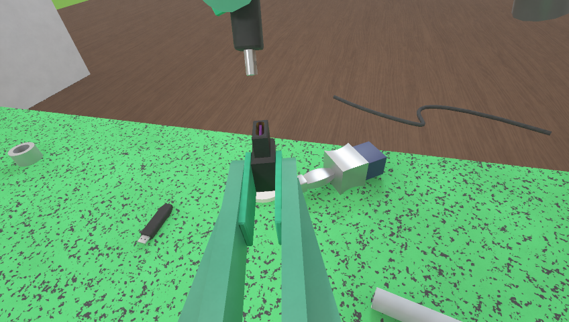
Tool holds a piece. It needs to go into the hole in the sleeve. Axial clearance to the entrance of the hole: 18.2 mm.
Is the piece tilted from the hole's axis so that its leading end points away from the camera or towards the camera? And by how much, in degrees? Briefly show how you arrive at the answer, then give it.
If it were straight, the piece would be seen about 69° from end-on
It's seen about 89° from end-on
Its rear end leans 89 - 69 = 20° away from the camera, so its leading end points towards the camera
So: 20 degrees towards
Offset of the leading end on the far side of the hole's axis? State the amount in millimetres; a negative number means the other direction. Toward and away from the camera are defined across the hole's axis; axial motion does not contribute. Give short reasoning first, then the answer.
Leading end at (252, 75), hole at (260, 128)
Gap along the axis ≈ 18.2 mm
Pushed straight in, it lands at (260, 128)
Its miss has a component of 0.0 px away from the camera
Scale that way ≈ 1.6 px/mm
Offset = 0.0 / 1.6 = 0.0 mm
So: 0.0
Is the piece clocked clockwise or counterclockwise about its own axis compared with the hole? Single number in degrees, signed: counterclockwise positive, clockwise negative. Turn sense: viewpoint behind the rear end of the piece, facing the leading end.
-2
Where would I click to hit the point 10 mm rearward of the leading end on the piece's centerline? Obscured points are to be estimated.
(248, 38)
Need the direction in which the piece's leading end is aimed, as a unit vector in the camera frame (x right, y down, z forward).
[0.06, 0.95, 0.31]
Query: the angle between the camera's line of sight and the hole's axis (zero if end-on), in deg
58
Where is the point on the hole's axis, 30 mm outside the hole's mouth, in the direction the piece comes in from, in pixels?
(245, 32)
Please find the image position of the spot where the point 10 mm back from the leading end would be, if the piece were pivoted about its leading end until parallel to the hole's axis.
(246, 39)
